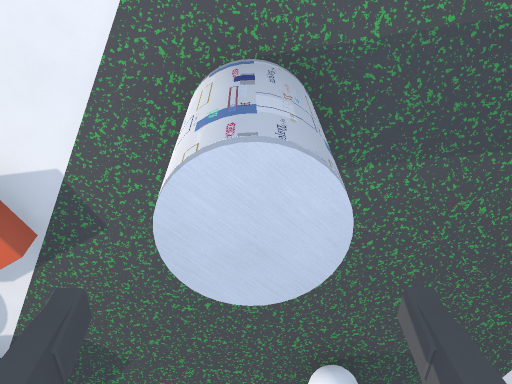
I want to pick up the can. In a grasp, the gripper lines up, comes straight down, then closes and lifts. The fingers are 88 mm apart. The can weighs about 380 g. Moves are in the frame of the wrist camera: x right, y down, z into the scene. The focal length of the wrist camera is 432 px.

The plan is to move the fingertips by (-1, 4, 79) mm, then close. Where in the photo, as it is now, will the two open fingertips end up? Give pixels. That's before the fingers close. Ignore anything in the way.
(153, 269) and (342, 268)

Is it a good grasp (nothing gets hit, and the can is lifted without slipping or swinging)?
No.
